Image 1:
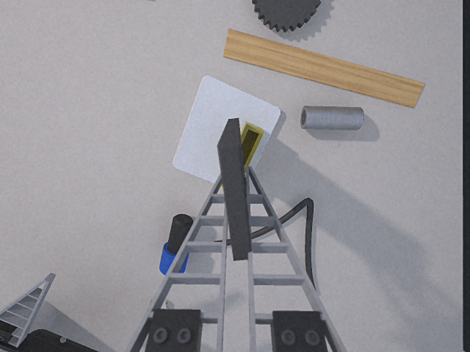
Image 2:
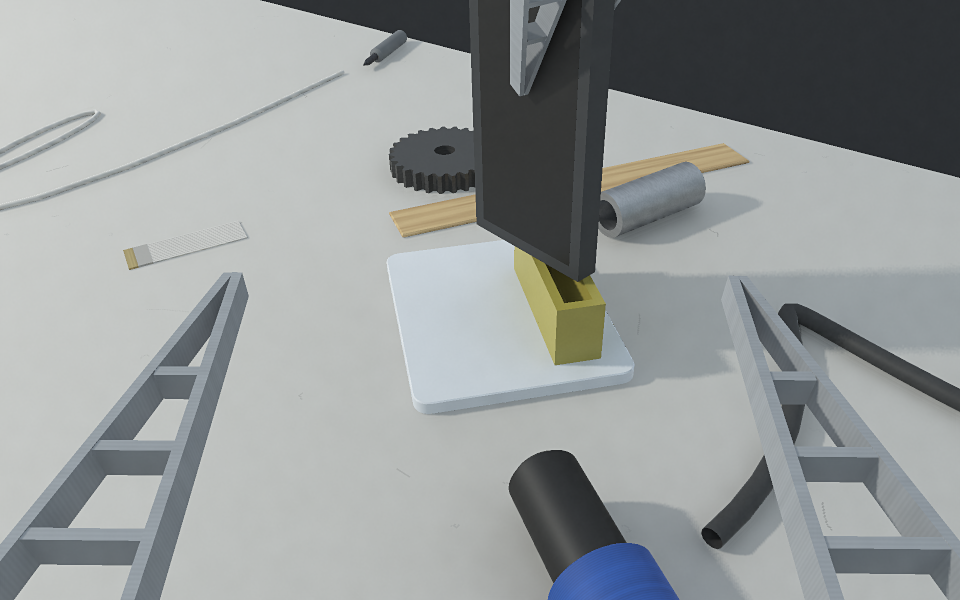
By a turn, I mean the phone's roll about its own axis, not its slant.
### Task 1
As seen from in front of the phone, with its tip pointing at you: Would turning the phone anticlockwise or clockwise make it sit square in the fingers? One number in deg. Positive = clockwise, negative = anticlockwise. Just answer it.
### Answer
-7.0
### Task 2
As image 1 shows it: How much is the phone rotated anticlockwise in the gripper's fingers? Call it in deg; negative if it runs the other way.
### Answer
7.0
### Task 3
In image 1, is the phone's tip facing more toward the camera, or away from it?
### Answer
Away
